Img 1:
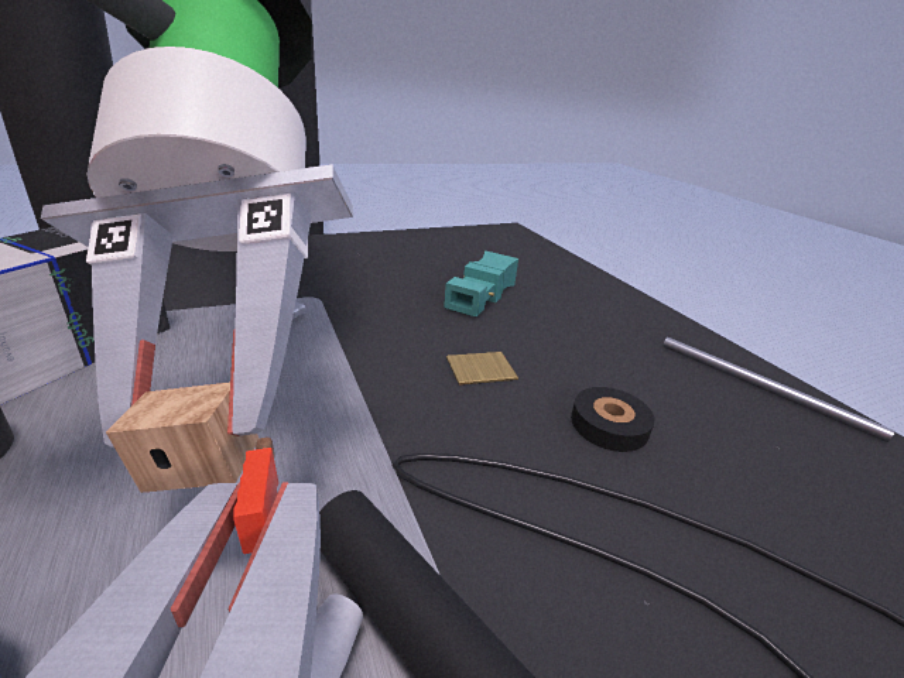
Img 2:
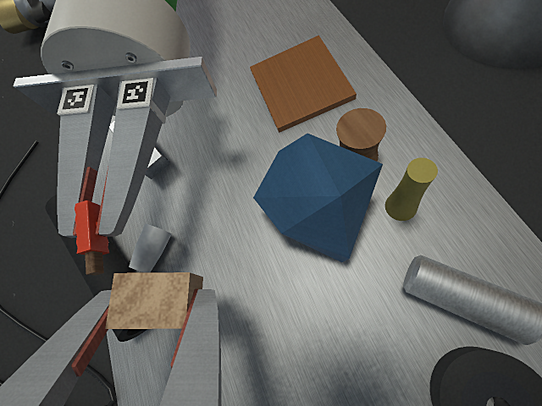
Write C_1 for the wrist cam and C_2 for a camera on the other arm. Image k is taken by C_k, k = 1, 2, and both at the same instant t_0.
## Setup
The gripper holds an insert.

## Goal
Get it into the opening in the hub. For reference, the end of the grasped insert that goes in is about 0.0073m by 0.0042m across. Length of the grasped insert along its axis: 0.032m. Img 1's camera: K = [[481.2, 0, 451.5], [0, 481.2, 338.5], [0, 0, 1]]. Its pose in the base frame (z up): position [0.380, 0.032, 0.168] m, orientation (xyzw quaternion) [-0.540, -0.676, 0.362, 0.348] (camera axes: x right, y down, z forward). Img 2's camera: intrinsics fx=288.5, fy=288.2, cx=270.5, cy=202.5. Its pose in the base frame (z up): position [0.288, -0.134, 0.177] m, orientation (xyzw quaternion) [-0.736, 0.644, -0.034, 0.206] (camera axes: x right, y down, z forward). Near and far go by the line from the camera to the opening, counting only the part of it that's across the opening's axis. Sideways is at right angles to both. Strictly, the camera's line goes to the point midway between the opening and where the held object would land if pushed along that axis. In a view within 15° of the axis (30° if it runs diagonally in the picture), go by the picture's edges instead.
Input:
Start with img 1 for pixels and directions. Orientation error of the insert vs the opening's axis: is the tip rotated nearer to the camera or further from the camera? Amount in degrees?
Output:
further, 10°

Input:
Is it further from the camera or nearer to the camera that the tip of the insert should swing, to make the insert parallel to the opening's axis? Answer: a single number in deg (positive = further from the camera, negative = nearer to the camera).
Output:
-10

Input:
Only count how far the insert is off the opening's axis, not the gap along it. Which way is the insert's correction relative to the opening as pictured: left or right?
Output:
Left

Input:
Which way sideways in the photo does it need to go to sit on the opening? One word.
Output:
left

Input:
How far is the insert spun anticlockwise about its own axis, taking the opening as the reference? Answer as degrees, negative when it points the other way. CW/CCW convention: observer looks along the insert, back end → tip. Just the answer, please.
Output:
-7

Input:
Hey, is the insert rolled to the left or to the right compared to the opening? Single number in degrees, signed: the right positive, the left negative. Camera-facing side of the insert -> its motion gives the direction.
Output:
7

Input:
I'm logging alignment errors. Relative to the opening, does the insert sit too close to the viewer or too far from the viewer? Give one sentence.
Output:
It sits too close to the viewer.

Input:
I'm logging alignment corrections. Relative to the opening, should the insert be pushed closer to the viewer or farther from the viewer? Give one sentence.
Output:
It should be pushed farther from the viewer.

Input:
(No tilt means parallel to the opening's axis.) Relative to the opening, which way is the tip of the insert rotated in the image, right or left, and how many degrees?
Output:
Left, 10 degrees
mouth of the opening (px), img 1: [160, 458]
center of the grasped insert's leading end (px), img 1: [266, 447]
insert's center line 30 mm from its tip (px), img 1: [253, 526]
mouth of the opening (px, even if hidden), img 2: [170, 274]
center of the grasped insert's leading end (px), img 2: [95, 273]
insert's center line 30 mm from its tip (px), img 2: [90, 209]
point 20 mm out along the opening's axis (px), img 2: [174, 229]
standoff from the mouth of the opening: 0.7 mm
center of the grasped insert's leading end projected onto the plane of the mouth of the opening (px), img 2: [95, 275]
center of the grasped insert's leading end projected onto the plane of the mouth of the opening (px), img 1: [266, 445]
